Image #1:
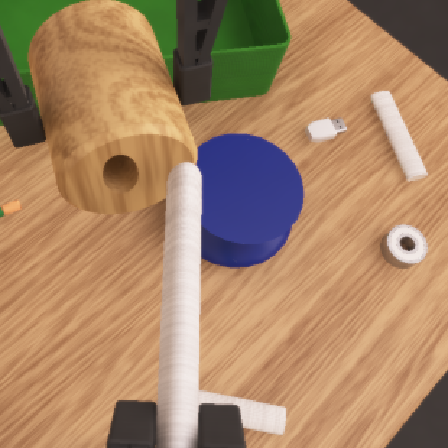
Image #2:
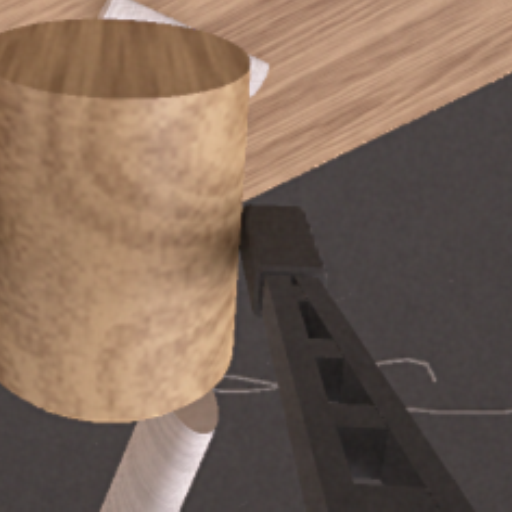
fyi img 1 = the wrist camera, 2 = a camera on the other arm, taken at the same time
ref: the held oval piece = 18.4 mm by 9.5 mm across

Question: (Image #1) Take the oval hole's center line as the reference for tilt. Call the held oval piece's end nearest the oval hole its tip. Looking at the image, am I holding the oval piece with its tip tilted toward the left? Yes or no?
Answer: No
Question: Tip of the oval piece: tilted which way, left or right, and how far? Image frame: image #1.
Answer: 18° to the right
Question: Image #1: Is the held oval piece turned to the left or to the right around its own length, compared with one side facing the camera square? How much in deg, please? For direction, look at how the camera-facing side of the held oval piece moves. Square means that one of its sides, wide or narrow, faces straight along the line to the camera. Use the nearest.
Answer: Right, 4 degrees
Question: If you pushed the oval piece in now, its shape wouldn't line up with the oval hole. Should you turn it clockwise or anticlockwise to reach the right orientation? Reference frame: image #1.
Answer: Turn it anticlockwise.
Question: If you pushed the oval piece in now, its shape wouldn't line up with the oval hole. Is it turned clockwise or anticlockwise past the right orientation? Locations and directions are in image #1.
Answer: It's turned clockwise past it.
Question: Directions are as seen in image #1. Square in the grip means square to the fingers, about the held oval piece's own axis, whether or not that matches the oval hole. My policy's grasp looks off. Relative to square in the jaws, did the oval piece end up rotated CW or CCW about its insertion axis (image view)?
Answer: CW
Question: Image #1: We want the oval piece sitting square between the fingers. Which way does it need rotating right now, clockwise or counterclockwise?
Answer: It needs rotating counterclockwise, by 4°.
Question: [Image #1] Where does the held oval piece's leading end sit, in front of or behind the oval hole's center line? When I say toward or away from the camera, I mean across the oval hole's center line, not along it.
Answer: Behind
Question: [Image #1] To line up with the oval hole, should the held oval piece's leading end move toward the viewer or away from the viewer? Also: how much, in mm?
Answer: Toward, 2.6 mm
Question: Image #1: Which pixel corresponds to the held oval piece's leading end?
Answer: (184, 181)
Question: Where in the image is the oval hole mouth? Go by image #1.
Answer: (120, 174)
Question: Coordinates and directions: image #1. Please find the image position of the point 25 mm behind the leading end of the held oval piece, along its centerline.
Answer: (181, 263)
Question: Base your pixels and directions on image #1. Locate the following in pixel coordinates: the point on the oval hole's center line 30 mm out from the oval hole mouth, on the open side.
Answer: (148, 269)
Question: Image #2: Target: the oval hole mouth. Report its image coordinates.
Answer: (88, 351)
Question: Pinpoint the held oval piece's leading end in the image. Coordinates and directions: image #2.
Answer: (188, 391)
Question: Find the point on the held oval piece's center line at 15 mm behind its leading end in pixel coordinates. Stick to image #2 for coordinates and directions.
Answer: (156, 467)
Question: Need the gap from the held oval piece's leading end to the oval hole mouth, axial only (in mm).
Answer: 6.9 mm
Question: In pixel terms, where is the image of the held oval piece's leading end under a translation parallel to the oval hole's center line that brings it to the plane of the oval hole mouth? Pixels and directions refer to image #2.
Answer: (190, 353)
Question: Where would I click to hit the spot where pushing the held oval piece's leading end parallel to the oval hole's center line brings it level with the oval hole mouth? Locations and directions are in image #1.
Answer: (177, 161)
